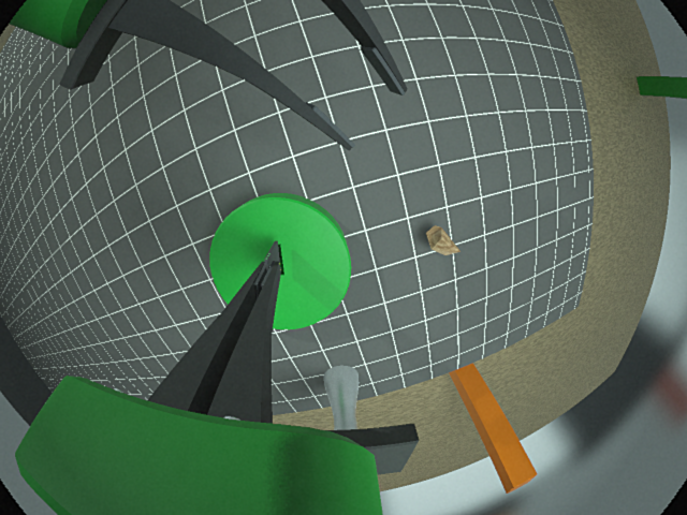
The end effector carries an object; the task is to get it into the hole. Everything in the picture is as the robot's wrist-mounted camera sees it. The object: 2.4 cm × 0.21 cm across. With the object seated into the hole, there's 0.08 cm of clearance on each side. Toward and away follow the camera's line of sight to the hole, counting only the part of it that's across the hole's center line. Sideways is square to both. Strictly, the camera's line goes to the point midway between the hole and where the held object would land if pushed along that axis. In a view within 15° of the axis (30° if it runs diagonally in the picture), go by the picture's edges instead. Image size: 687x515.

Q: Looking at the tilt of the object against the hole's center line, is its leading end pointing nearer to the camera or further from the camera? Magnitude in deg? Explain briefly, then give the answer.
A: If it were straight, the object would be seen about 24° from end-on
It's seen about 26° from end-on
Its rear end leans 26 - 24 = 2° further from the camera, so its leading end points nearer to the camera
Answer: Nearer, 2 deg
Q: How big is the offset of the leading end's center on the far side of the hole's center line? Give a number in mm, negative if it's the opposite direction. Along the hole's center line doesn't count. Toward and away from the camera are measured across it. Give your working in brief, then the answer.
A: Leading end at (277, 256), hole at (280, 260)
Gap along the axis ≈ 7.3 mm
Pushed straight in, it lands at (279, 252)
Its miss has a component of 6.5 px nearer to the camera
Scale that way ≈ 1.22 px/mm
Offset = 6.5 / 1.22 = 5.3 mm
Answer: -5.3
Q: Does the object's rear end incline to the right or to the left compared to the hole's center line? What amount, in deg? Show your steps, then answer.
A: Leading end at (277, 256)
10 mm back along its center line: (275, 262)
If it were straight, that would be at (275, 261)
The difference has a component of 0.1 px to the left
At about 1.45 px/mm, that's 0.1 / 1.45 = 0.1 mm
Its rear end leans asin(0.1 / 10) = 1° that way, so its leading end points to the right
Answer: Left, 1 deg
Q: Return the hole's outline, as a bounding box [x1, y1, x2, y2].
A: [275, 243, 284, 275]
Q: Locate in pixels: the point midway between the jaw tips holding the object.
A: (271, 267)
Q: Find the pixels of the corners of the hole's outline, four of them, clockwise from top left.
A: (275, 244), (280, 243), (284, 275), (279, 275)
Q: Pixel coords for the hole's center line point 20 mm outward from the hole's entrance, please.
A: (275, 271)
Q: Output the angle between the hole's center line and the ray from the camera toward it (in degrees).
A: 25 deg
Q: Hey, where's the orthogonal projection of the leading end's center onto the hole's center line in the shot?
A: (278, 263)
